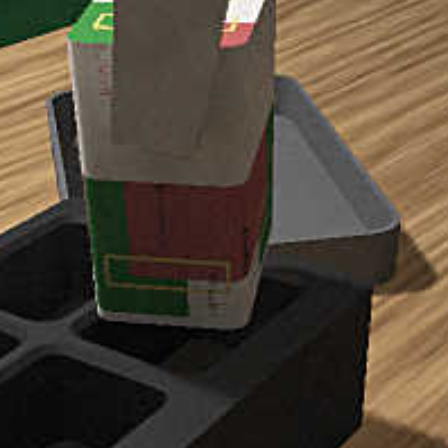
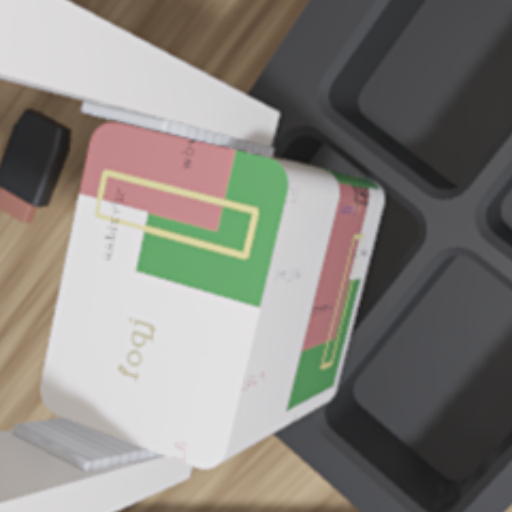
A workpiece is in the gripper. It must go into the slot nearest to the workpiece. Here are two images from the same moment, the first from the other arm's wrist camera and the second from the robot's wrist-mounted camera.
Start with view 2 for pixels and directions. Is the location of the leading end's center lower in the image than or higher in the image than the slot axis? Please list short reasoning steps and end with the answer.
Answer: Leading end at (283, 277), slot at (294, 265)
Gap along the axis ≈ 9.7 mm
Pushed straight in, it lands at (297, 272)
Its miss has a component of 7.8 px down in the image
Scale that way ≈ 4.29 px/mm
Offset = 7.8 / 4.29 = 1.8 mm
Final answer: lower
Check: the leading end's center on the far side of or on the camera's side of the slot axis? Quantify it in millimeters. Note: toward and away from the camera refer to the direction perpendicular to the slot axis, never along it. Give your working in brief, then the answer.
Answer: View 2: leading end at (283, 277), slot at (294, 265)
View 1: leading end at (189, 267), slot at (193, 305)
Let g be the gap along the axis, d the offset away from view 2's camera, and s the offset downward in view 2
s ≈ 1.8 mm
In view 2 it looks 3.2 mm out along the axis: 0.34 g + 0.94 d - 0.01 s = 3.2
In view 1 it looks 9.3 mm out along the axis: 0.88 g + 0.17 d + 0.45 s = 9.3
Solving: g = 9.7 mm, d = -0.1 mm
Final answer: camera's side, 0.1 mm
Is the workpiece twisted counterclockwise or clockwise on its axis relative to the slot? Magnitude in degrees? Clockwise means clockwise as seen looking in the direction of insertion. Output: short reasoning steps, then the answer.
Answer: Across its leading end, its midline runs from (257, 384) to (310, 165)
Matched to the slot, that would run from (218, 362) to (353, 186)
So it's rolled about 24° counterclockwise
Final answer: counterclockwise, 24 deg
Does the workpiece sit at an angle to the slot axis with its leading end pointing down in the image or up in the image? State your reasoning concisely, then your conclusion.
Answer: Leading end at (283, 277)
50 mm back along its center line: (191, 289)
If it were straight, that would be at (188, 309)
The difference has a component of 18.4 px up in the image
At about 5.67 px/mm, that's 18.4 / 5.67 = 3.2 mm
Its back end leans asin(3.2 / 50) = 4° that way, so its leading end points down in the image
Final answer: down
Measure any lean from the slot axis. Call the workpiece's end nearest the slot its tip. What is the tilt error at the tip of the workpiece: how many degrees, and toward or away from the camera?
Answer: 2° away from the camera
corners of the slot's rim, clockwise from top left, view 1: (70, 329), (192, 248), (309, 282), (194, 373)
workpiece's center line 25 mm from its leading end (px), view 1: (185, 173)
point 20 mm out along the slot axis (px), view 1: (191, 231)
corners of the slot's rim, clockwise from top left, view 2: (299, 125), (427, 226), (290, 398), (177, 299)
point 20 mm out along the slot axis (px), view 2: (264, 274)
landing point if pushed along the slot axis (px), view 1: (190, 302)
